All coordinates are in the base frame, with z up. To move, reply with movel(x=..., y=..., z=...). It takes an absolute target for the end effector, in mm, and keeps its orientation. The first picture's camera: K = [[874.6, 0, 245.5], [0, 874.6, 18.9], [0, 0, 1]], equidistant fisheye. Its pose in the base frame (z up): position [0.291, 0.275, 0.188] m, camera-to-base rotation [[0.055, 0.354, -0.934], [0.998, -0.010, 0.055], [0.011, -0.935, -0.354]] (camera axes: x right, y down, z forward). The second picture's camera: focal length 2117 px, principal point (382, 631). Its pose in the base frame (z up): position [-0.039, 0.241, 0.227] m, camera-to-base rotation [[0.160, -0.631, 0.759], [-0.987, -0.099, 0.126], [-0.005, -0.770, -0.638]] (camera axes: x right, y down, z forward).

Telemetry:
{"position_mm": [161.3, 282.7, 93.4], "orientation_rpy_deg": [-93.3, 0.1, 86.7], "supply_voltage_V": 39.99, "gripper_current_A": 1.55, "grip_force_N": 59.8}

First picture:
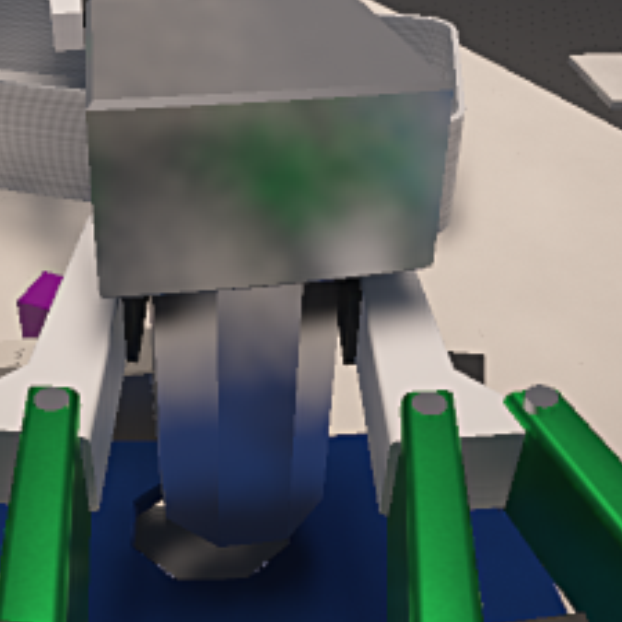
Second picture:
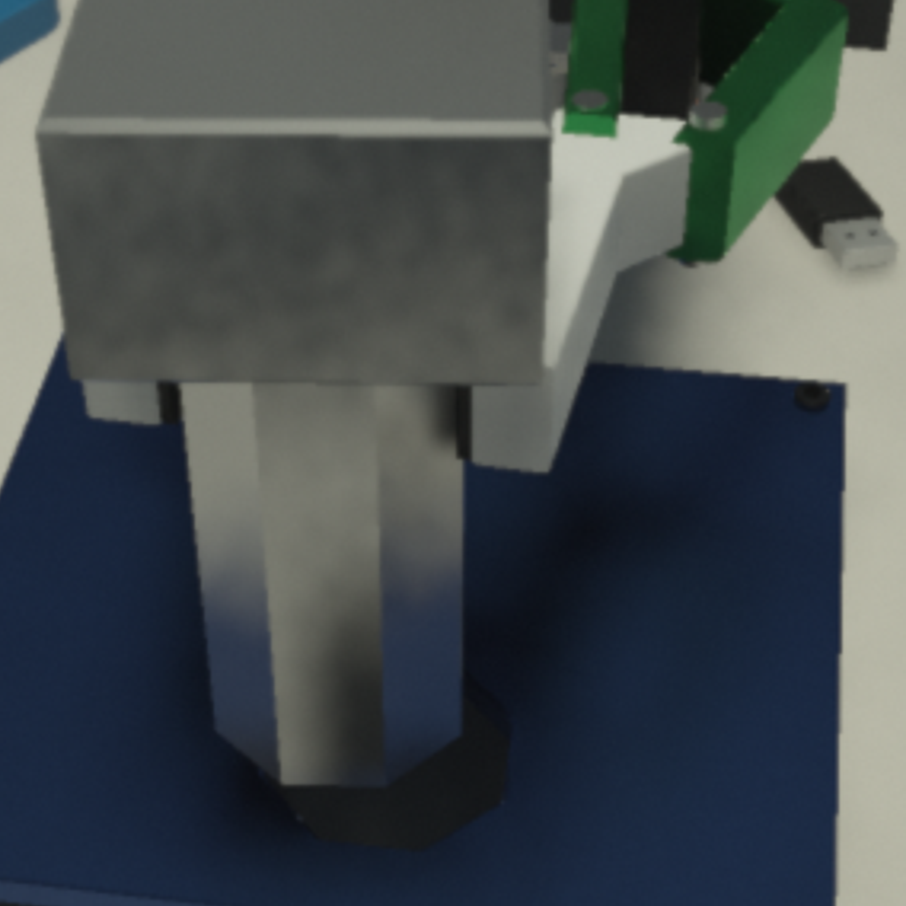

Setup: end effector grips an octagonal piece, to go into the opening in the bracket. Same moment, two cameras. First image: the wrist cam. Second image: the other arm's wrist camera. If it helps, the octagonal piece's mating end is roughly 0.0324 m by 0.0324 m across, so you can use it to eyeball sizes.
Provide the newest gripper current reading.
1.55 A
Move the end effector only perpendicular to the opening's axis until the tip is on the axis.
movel(x=161.9, y=276.4, z=93.5)
